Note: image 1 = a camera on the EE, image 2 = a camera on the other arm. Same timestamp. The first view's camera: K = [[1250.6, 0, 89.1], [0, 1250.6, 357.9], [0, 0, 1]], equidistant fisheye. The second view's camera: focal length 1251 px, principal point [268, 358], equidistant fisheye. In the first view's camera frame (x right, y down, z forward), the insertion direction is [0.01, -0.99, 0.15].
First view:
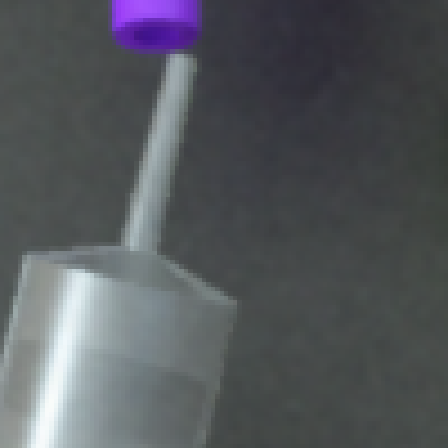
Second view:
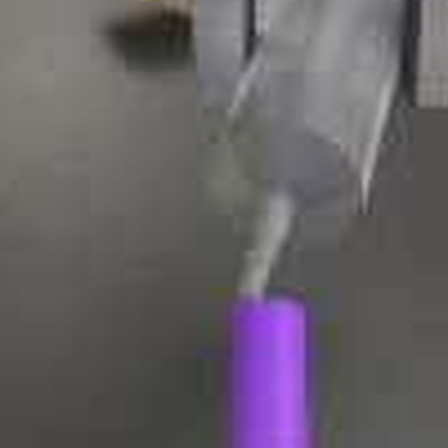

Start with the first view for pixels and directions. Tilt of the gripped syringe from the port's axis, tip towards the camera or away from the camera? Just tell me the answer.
towards
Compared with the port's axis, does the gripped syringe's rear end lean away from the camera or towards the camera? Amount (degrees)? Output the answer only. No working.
14 degrees away
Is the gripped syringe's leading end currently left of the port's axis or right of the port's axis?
right
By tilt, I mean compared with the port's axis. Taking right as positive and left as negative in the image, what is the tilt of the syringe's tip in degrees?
14°
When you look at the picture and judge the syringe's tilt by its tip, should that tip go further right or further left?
The tip should go further left.
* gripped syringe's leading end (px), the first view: [183, 56]
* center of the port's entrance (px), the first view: [156, 35]
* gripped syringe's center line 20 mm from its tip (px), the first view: [139, 248]
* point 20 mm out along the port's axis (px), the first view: [157, 225]
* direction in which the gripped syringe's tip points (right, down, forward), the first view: [0.22, -0.97, -0.11]
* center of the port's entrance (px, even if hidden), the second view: [268, 317]
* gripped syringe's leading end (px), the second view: [246, 301]
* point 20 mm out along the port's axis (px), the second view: [268, 185]
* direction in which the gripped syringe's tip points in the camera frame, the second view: [-0.21, 0.70, -0.68]
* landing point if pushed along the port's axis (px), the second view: [246, 317]
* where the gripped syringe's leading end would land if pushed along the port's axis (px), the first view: [183, 36]
